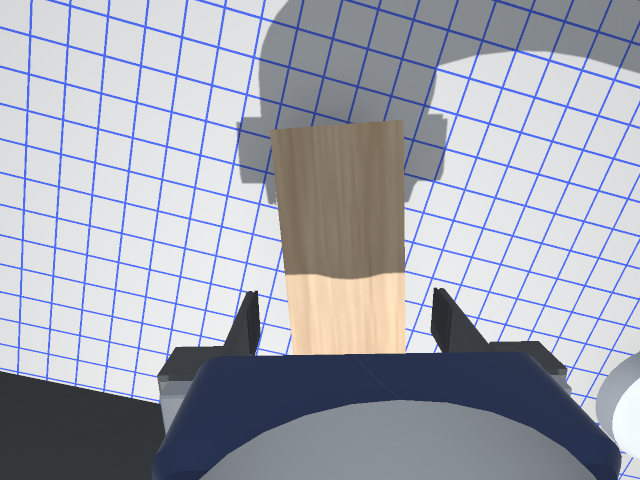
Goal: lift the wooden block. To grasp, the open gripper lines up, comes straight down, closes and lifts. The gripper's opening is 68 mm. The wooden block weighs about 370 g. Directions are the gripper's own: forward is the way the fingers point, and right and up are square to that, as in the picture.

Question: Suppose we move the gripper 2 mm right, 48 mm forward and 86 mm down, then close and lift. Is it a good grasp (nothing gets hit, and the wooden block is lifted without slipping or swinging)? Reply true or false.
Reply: false

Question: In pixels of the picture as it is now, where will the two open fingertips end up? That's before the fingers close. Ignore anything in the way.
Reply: (284, 407) and (401, 405)

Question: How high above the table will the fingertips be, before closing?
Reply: 55 mm
